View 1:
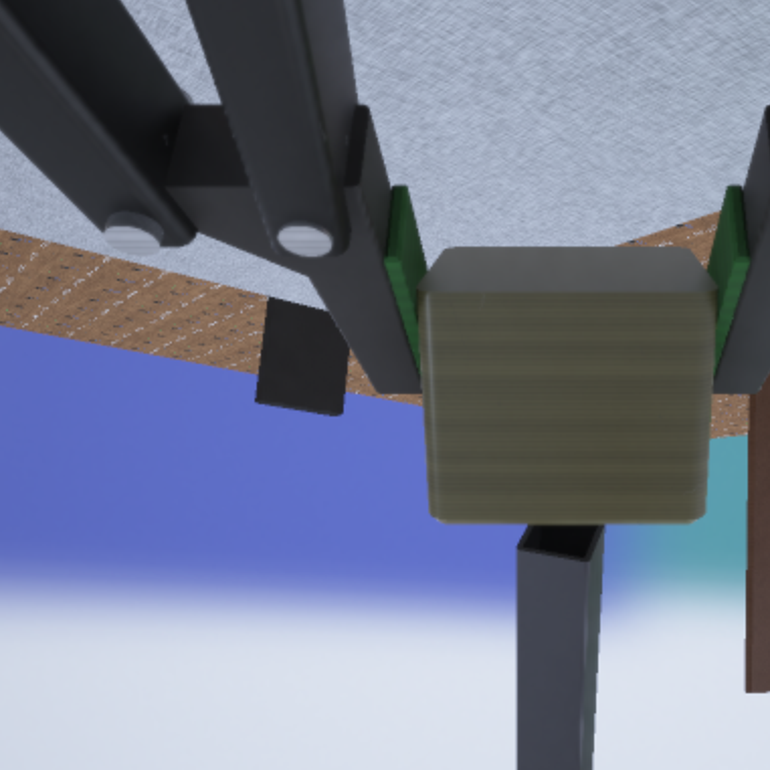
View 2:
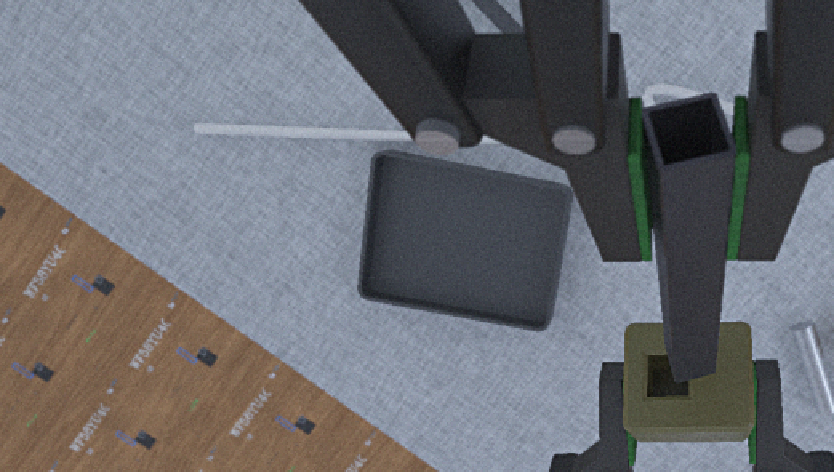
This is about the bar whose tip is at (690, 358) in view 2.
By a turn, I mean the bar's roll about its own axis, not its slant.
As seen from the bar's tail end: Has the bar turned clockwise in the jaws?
No

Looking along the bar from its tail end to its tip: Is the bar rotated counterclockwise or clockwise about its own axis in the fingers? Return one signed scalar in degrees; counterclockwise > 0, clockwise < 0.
15

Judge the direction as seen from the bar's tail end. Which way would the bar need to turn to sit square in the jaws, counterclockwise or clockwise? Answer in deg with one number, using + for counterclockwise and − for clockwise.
-15

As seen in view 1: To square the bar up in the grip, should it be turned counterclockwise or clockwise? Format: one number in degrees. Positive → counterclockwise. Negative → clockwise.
15
